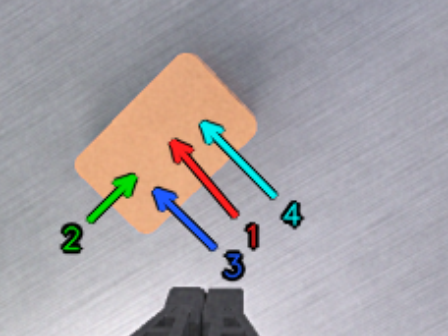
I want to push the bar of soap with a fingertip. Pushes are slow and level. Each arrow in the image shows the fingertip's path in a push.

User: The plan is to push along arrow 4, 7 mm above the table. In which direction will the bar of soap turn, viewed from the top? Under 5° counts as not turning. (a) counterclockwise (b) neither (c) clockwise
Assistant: a
